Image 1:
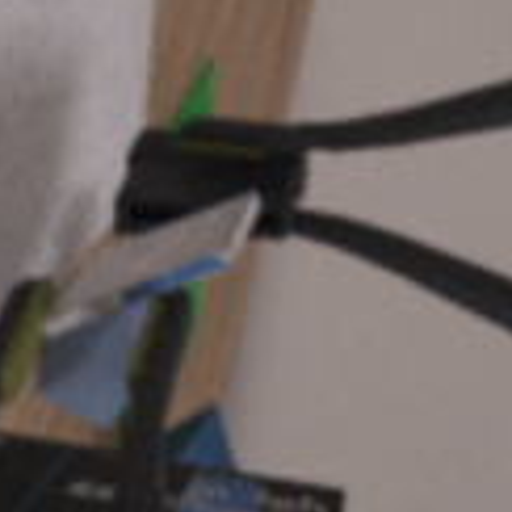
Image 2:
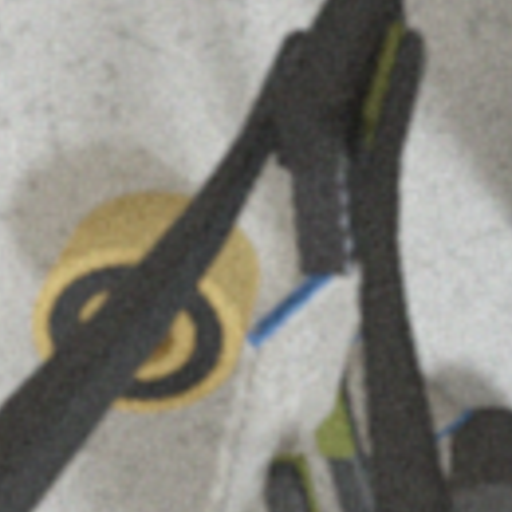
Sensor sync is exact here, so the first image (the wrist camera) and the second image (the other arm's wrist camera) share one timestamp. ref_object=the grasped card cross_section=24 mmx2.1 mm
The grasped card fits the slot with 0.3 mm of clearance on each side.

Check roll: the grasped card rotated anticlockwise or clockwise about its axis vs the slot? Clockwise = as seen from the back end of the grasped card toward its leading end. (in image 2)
anticlockwise

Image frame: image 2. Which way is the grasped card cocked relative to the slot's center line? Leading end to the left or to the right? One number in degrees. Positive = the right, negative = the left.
+15

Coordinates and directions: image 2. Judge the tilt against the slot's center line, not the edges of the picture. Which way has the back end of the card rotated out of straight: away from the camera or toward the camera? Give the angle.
Away from the camera, 4°

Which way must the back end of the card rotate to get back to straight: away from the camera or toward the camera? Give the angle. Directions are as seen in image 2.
Toward the camera, 4°

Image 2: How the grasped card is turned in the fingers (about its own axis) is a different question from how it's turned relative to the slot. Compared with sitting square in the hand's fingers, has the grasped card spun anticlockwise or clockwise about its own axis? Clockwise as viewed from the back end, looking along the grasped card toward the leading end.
anticlockwise
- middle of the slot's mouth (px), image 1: (200,219)
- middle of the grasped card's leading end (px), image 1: (182,226)
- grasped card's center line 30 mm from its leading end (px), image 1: (138,288)
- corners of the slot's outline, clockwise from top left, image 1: (124,209), (275,215), (276,230), (125,224)
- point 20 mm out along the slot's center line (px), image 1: (175,290)
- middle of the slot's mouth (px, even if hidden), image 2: (356,193)
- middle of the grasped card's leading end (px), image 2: (316,276)
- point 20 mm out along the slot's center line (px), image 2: (366,324)
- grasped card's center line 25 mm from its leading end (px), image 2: (281,426)
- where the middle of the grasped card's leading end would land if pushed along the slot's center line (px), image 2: (308,192)
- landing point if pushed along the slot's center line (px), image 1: (198,184)
